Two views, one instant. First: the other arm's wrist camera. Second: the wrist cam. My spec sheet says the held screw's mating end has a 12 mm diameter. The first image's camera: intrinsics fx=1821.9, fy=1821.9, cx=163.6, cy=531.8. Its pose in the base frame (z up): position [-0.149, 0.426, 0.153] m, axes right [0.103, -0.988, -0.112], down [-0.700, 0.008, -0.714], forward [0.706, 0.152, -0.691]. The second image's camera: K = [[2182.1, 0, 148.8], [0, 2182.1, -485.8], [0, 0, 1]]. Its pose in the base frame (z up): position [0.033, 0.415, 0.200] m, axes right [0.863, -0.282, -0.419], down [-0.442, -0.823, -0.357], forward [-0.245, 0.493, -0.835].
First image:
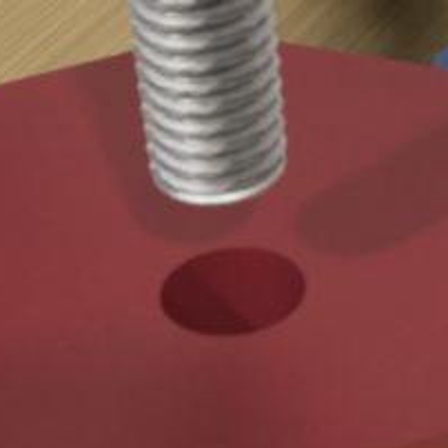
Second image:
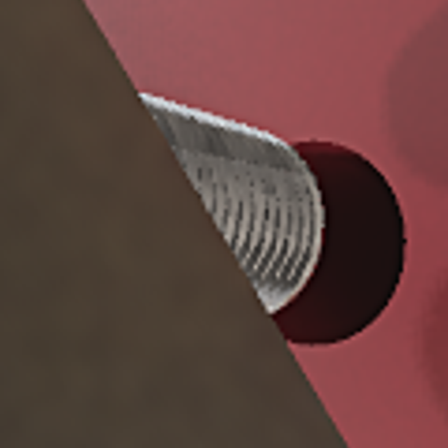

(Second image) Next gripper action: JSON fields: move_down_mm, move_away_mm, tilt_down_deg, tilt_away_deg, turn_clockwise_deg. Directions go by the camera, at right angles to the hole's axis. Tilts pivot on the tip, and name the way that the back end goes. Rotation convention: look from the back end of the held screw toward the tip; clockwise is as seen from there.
{"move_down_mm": 0.0, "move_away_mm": 0.0, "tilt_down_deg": 0, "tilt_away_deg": 0, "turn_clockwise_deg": 0}
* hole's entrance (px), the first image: [232, 290]
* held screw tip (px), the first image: [219, 169]
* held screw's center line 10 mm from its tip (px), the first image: [207, 66]
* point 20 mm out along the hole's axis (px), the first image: [211, 97]
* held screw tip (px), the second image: [240, 225]
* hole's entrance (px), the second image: [312, 241]
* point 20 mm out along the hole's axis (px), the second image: [195, 215]
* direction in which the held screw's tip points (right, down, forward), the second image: [0.42, 0.36, 0.83]
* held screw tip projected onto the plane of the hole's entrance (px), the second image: [313, 241]
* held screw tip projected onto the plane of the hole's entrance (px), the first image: [232, 290]
